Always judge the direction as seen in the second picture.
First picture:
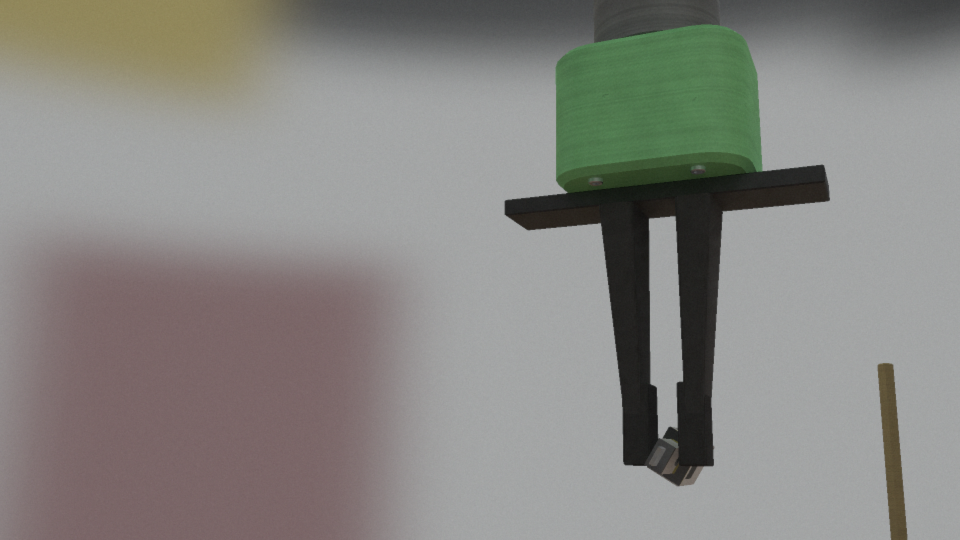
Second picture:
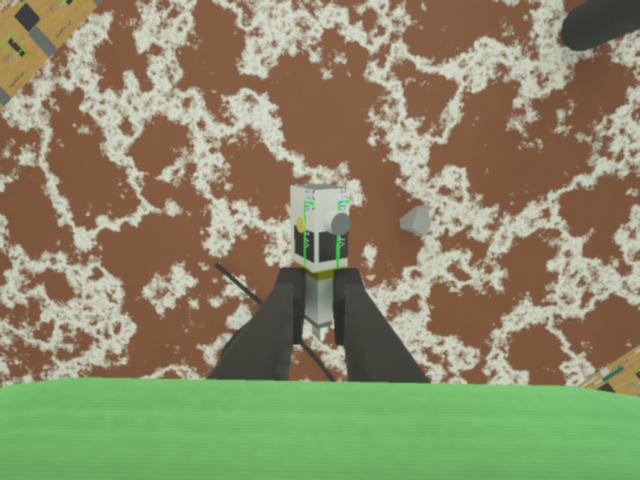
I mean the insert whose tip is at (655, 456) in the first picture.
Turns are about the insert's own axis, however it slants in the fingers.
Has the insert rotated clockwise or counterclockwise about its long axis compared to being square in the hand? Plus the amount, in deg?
Counterclockwise, 32 deg
